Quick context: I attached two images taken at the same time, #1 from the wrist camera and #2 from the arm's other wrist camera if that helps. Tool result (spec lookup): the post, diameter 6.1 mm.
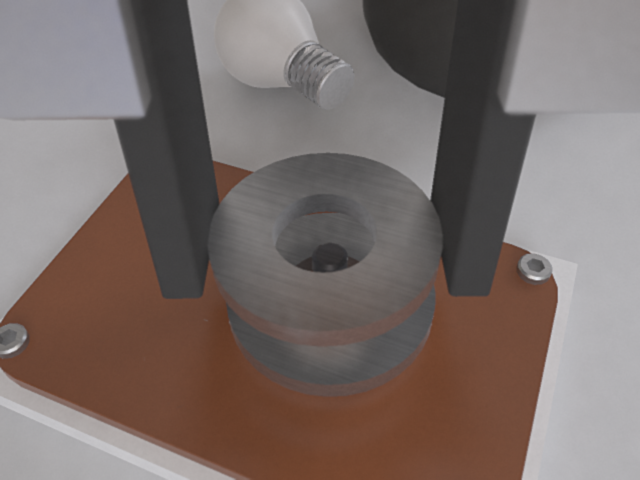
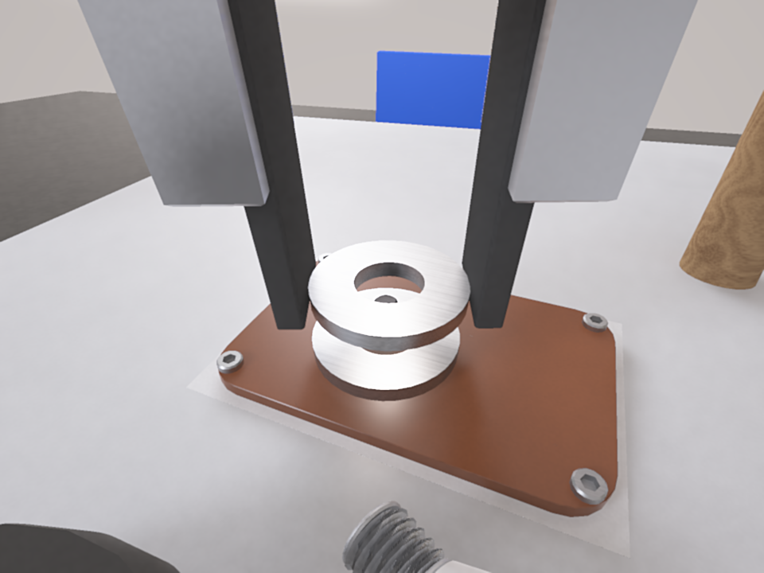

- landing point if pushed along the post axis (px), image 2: (389, 300)
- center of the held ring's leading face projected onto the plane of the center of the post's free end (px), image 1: (325, 253)
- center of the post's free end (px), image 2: (385, 300)
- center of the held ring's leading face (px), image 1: (325, 248)
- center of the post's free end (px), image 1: (329, 253)
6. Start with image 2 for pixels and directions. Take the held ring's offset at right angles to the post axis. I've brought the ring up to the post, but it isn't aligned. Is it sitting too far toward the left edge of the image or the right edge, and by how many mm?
The right edge, 1 mm
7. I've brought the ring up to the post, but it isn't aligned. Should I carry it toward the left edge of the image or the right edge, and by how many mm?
The left edge, 1 mm
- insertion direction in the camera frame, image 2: [0.01, 0.81, 0.59]
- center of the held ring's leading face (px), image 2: (389, 296)
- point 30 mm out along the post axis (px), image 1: (328, 113)
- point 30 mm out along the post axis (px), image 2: (385, 185)
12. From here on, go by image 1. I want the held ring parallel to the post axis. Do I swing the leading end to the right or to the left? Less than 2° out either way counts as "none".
none
